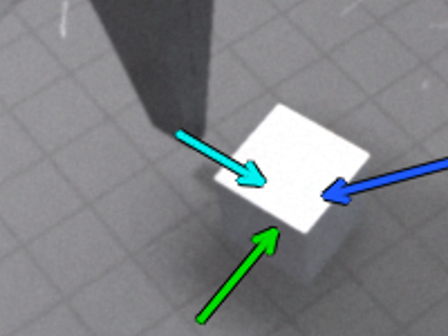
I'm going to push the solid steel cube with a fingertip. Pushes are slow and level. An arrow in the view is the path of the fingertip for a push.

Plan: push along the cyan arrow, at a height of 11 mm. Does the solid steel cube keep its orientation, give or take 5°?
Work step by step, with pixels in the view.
The push goes from (179, 134) to (260, 181).
In the view, it goes mostly right.
The center of mass is at (293, 196).
The push's line passes through the center of mass.
Pushing right, through the center of mass, slides it with almost no turn.
Answer: Yes
